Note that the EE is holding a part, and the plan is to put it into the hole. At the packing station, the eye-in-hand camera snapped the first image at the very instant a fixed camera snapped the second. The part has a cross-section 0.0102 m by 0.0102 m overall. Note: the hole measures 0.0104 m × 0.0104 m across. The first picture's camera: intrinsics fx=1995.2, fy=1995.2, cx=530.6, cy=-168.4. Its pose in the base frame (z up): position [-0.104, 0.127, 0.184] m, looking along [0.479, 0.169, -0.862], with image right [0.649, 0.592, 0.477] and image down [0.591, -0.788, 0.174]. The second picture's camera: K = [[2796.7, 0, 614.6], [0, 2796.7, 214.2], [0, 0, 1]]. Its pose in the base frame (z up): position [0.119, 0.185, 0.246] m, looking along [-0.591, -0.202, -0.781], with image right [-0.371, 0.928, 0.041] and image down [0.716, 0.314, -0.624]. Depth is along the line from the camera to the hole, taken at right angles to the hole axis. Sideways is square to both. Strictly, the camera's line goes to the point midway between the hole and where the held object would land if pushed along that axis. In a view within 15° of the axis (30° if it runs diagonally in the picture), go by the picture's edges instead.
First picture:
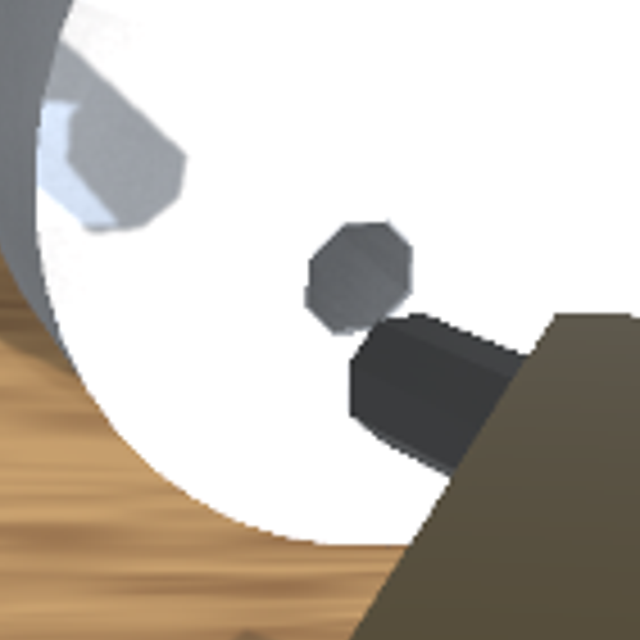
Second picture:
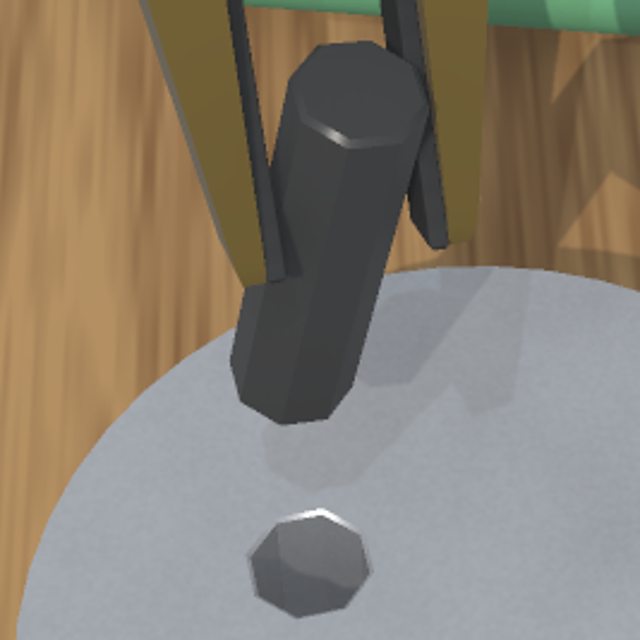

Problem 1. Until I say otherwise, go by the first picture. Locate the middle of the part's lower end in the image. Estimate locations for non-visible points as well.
(398, 375)
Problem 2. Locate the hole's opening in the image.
(360, 278)
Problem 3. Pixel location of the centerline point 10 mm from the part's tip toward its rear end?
(461, 405)
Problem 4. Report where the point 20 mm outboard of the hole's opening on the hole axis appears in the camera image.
(455, 364)
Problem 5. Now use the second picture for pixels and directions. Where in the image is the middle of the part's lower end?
(290, 376)
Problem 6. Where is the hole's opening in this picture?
(309, 563)
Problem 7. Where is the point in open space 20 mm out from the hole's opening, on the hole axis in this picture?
(299, 442)
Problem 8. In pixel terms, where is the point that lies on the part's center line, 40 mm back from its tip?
(358, 97)
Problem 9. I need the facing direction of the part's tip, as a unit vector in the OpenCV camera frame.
[-0.22, 0.58, 0.78]
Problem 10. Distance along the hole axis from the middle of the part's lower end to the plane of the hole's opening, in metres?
0.0214 m
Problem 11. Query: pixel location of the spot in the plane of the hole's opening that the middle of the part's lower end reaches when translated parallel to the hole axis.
(301, 508)
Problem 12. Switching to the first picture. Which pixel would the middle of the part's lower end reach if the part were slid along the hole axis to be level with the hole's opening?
(301, 280)
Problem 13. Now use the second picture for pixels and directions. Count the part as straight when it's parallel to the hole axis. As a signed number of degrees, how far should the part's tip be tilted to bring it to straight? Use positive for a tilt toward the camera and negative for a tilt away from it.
+3°
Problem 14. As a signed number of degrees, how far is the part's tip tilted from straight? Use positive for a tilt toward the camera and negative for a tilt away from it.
-3°
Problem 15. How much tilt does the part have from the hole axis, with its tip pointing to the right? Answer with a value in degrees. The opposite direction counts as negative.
-10
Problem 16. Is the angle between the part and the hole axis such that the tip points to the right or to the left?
left
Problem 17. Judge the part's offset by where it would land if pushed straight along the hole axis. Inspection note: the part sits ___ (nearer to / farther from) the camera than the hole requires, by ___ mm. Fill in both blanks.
Farther from, 6.0 mm
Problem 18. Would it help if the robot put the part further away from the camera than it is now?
No
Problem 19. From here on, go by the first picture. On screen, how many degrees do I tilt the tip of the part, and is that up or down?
10°, up
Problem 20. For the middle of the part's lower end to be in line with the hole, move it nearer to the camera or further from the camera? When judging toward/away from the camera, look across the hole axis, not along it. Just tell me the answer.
further
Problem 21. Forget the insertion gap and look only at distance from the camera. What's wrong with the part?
Too close to the camera.
